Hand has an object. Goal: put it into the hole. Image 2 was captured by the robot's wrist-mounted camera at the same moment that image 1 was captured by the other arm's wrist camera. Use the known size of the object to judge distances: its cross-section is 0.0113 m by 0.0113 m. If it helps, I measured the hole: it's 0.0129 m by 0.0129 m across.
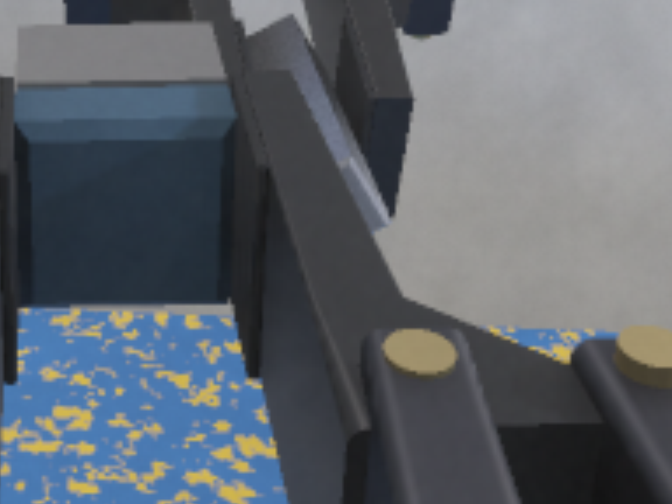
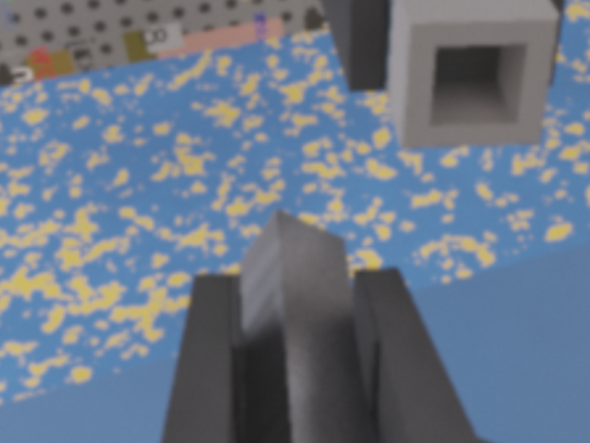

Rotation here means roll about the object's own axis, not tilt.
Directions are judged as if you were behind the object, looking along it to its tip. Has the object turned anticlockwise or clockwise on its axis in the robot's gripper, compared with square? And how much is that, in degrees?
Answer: 30 degrees clockwise
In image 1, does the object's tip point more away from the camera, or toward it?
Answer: toward
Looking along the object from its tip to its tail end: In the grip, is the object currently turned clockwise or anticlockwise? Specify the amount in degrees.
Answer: 30 degrees anticlockwise
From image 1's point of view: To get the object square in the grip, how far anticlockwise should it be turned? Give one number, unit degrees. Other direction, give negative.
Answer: -30
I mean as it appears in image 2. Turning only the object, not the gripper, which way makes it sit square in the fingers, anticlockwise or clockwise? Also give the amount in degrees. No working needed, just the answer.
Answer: 30 degrees anticlockwise
